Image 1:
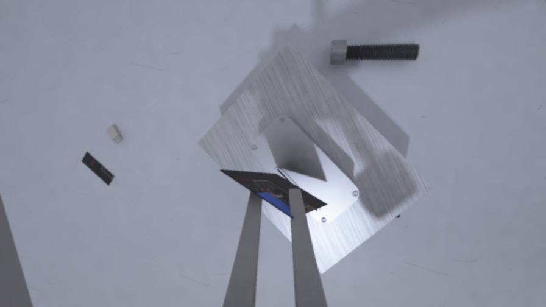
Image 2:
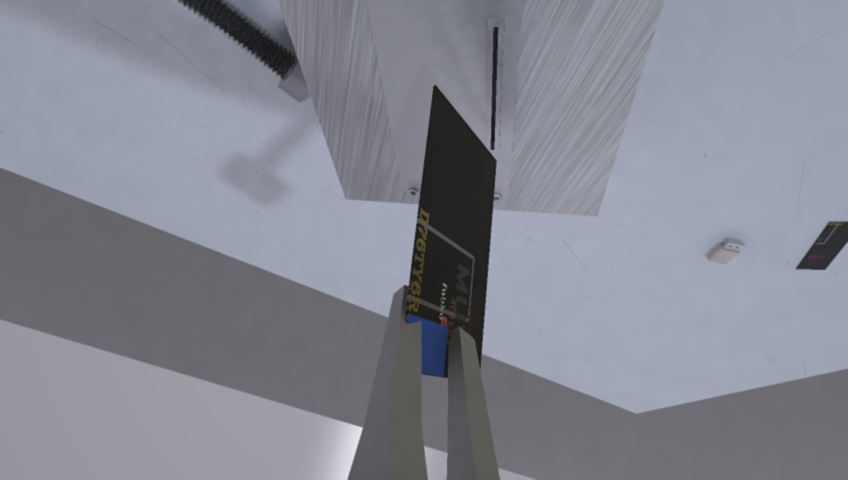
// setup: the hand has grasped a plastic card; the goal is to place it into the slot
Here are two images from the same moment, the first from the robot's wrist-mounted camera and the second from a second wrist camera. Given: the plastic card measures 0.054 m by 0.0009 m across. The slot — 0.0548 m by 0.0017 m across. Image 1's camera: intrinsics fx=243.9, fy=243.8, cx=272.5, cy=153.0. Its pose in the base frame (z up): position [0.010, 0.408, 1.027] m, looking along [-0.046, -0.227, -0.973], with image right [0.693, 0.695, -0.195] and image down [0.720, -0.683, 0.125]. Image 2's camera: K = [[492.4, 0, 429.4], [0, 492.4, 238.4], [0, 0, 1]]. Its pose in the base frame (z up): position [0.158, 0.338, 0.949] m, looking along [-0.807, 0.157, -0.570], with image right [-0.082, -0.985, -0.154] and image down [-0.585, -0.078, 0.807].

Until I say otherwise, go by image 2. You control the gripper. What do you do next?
Tilt the plastic card's tail end 3 degrees left and 19 degrees towards the camera, pivoting on its tip. Turn it 20 degrees clockwise, as seen from its tail end. Move the plastic card 7.3 mm right and 1.8 mm towards the camera. Then slide it straight in.

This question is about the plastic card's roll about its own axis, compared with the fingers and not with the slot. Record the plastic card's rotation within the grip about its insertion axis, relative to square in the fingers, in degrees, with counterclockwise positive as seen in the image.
-29°

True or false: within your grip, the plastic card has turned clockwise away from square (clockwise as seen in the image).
True
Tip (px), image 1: (300, 188)
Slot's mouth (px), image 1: (297, 189)
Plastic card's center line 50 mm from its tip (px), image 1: (278, 190)
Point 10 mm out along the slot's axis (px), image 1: (296, 192)
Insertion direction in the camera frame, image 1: [0.19, -0.13, 0.97]
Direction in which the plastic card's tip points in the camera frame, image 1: [0.41, 0.11, 0.90]
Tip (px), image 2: (469, 127)
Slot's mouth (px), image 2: (493, 95)
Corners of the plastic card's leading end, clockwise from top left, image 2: (435, 87), (438, 86), (495, 158), (493, 158)
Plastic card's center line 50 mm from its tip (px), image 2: (455, 263)
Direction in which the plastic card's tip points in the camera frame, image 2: [0.11, -0.95, 0.28]
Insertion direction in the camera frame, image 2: [0.15, -0.81, 0.57]
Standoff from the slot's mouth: 16.4 mm
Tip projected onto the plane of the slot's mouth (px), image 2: (473, 97)
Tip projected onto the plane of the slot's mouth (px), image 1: (302, 183)

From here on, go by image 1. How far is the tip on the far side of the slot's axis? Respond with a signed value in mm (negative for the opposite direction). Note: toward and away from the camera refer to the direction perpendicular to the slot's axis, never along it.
-7.0

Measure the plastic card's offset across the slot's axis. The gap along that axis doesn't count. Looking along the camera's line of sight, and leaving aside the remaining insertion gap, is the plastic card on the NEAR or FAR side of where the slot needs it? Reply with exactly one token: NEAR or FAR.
NEAR
